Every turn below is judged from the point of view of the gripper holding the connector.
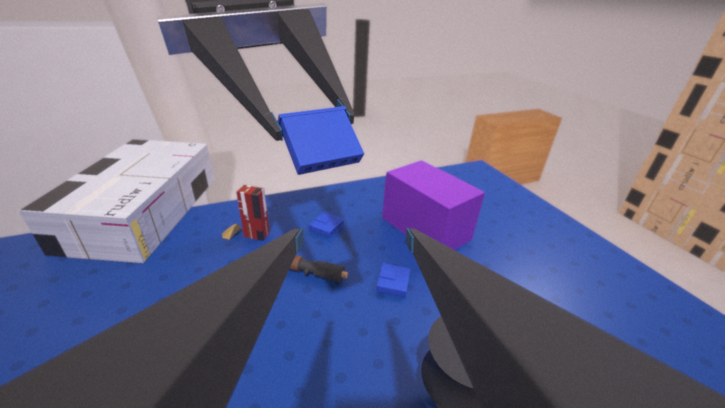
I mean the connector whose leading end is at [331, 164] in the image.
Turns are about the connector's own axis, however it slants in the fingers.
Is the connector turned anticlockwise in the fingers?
yes
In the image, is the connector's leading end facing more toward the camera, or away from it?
toward
